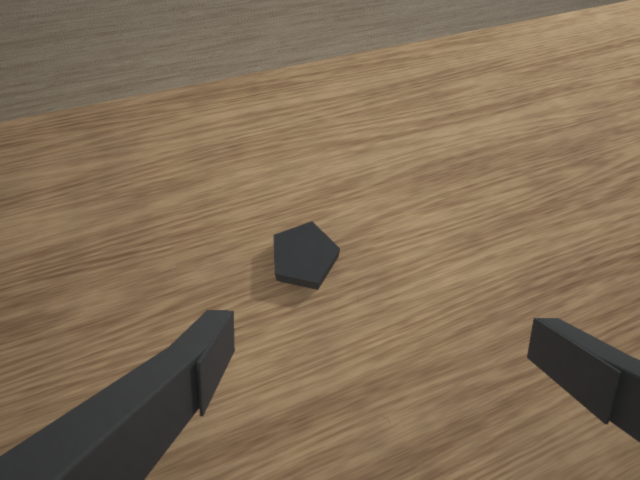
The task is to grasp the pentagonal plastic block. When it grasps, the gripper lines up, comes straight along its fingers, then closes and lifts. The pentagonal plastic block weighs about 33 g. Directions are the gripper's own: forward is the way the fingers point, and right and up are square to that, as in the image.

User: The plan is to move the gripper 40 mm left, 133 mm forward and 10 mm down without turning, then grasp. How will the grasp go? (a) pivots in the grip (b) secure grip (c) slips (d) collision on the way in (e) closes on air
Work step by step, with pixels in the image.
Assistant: Open fingertips: (228, 260) and (363, 264)
Their height above the table: 25 mm
Way in: clear.
Between the pads: nothing. They close 5 mm short of it.
Answer: e

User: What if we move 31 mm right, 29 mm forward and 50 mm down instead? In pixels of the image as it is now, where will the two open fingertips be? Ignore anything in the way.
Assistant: (317, 399) and (537, 404)

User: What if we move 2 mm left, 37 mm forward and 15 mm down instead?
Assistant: (252, 322) and (470, 327)
